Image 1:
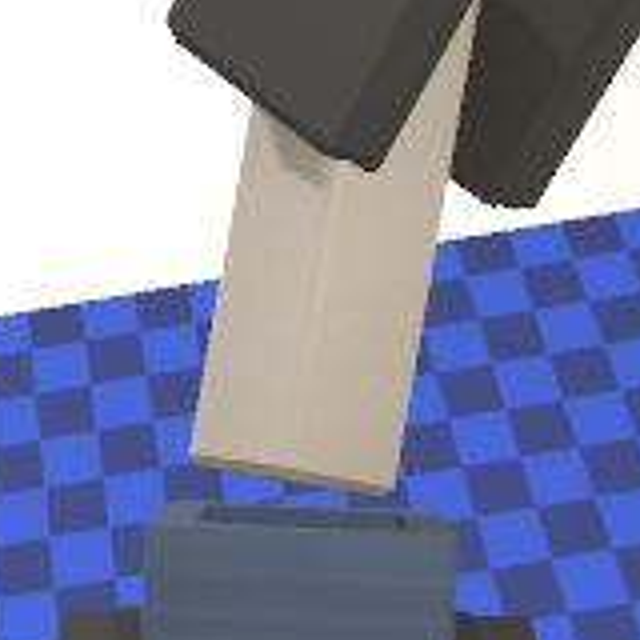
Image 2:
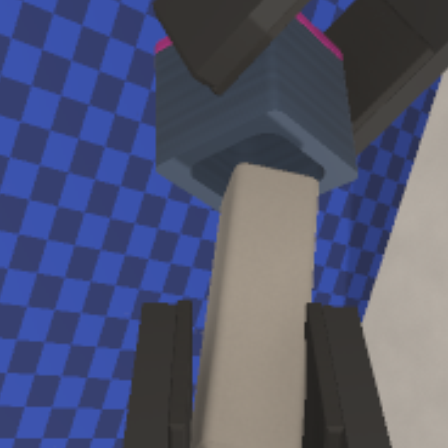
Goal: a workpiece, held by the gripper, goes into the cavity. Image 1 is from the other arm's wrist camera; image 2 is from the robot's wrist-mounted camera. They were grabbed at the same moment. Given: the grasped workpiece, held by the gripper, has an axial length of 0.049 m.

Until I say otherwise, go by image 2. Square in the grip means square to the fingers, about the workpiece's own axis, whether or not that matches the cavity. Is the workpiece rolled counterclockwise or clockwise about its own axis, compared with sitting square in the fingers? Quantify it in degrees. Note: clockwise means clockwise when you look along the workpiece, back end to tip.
Clockwise, 11 degrees
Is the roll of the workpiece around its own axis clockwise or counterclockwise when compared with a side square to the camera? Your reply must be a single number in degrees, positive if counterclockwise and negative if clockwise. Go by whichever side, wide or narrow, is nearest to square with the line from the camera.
-11
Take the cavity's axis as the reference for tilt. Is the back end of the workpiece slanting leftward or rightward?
It slants leftward.
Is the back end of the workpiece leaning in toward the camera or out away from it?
toward
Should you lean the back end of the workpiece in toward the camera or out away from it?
away
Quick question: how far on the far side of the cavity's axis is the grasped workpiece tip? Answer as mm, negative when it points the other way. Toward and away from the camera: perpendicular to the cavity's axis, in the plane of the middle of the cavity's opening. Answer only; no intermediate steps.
0.6
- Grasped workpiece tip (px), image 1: (289, 481)
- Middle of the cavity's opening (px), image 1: (303, 517)
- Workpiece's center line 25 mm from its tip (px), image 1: (337, 207)
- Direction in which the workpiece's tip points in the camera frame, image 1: [-0.17, 0.98, -0.01]
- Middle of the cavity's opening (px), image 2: (257, 172)
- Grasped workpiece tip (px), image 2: (269, 189)
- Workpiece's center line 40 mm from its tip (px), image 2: (246, 410)
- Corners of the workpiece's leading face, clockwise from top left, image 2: (242, 161), (315, 177), (294, 216), (226, 201)
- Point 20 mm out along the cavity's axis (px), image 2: (265, 276)
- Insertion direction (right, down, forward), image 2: [-0.02, -0.85, 0.52]
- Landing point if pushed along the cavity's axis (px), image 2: (268, 173)
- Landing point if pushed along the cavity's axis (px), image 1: (287, 517)
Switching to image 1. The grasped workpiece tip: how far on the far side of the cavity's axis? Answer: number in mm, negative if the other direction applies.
-1.1
